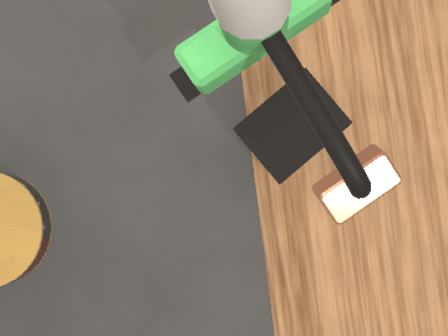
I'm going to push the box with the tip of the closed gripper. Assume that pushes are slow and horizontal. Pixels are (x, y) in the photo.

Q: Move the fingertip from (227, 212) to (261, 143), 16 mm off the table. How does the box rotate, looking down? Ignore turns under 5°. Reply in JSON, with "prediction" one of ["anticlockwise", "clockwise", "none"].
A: {"prediction": "clockwise"}
